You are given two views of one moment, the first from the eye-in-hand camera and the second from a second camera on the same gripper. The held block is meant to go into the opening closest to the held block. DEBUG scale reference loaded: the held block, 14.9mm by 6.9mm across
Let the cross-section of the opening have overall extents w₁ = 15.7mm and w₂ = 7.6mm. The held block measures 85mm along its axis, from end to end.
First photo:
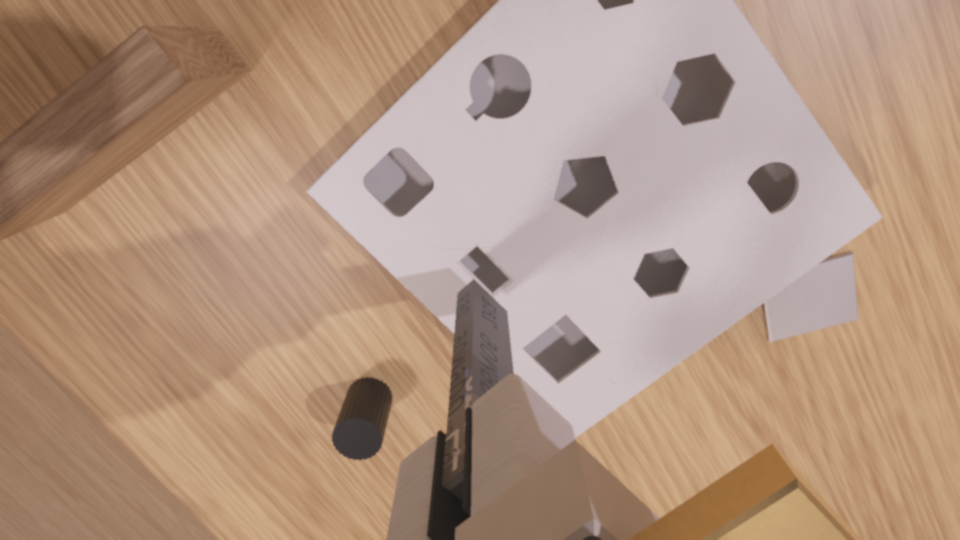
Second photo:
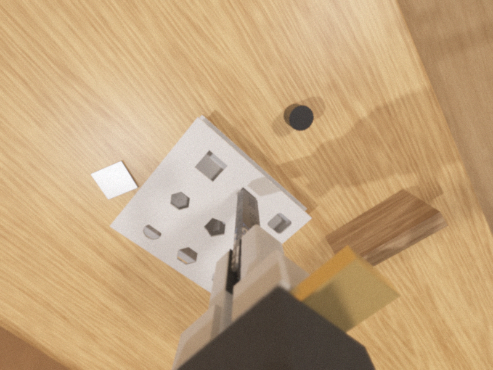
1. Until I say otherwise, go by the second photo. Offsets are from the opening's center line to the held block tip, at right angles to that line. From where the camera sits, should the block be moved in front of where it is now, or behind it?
behind
